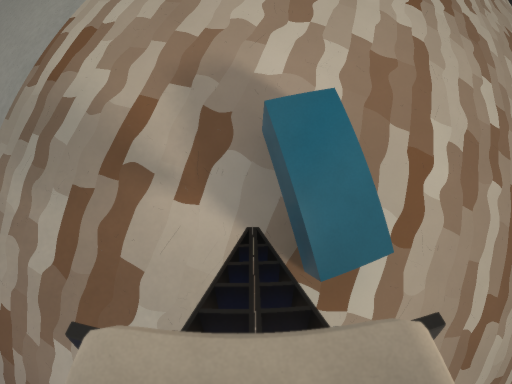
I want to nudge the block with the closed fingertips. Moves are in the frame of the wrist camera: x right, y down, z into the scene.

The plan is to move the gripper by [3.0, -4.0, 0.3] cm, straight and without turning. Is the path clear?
No.

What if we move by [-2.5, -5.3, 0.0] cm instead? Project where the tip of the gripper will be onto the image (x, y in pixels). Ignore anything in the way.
[201, 125]
